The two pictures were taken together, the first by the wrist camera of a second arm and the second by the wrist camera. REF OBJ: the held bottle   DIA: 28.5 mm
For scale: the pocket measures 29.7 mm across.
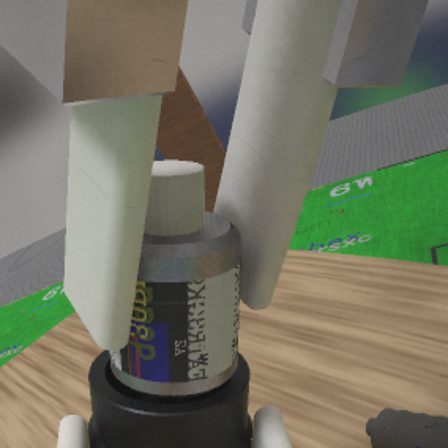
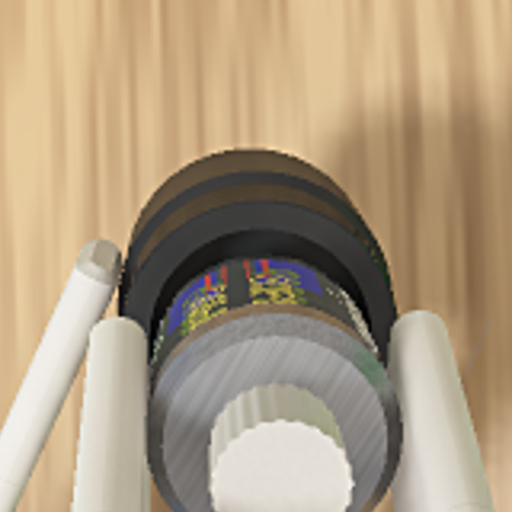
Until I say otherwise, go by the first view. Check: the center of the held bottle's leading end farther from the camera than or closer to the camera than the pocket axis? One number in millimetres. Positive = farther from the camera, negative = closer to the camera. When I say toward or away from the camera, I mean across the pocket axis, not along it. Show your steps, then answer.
The first view: leading end at (174, 368), pocket at (169, 368)
The second view: leading end at (261, 356), pocket at (260, 338)
Let g be the gap along the axis, d the offset away from the first view's camera, and s the offset to the right in the first view
s ≈ 1.1 mm
In the first view it looks -0.1 mm out along the axis: 0.86 g + 0.51 d = -0.1
In the second view it looks 2.4 mm out along the axis: 0.28 g - 0.76 d + 0.59 s = 2.4
Solving: g = 1.0 mm, d = -1.9 mm
So: -1.9

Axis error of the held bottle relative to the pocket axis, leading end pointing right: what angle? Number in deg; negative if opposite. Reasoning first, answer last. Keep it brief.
Leading end at (174, 368)
30 mm back along its center line: (170, 243)
If it were straight, that would be at (171, 243)
The difference has a component of 0.4 px left
At about 4.9 px/mm, that's 0.4 / 4.9 = 0.1 mm
Its back end leans asin(0.1 / 30) = 0° that way
So: 0
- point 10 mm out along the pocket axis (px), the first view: (168, 329)
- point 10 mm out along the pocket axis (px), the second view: (264, 359)
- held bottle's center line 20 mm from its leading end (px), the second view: (269, 404)
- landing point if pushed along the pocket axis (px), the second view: (261, 354)
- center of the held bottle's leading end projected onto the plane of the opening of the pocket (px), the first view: (174, 372)

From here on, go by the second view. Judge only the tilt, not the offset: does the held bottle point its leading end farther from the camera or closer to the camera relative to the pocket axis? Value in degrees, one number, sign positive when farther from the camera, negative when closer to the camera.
0

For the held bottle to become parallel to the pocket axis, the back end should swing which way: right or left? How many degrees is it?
0 degrees
